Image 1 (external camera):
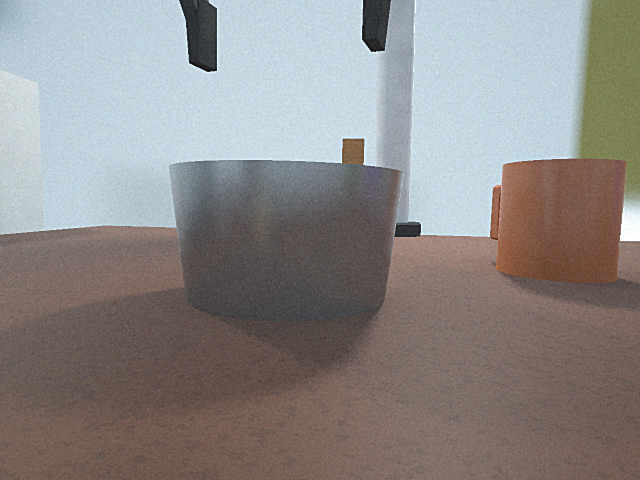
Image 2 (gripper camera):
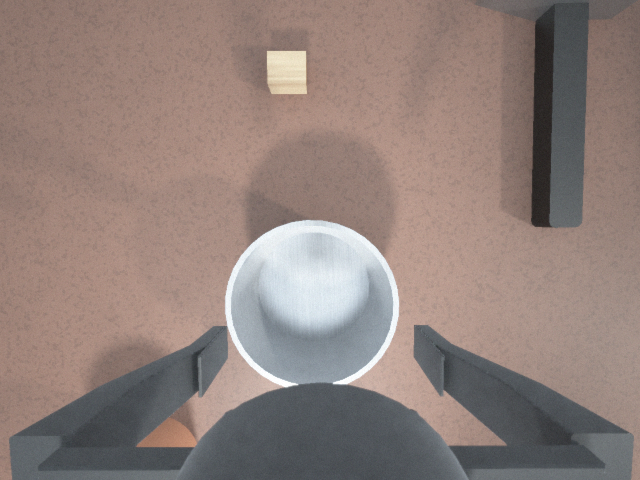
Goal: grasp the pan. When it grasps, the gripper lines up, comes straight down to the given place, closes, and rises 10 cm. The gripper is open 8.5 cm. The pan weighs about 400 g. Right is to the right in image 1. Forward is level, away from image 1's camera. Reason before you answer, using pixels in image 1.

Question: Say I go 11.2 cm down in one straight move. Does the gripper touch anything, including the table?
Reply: Path of the gripper's tip: (281, 57) to (277, 286)
Height above the table: 11.5 cm to 0.3 cm
After 5.5 cm, a finger hits the pan at (195, 172).
Answer: Yes.
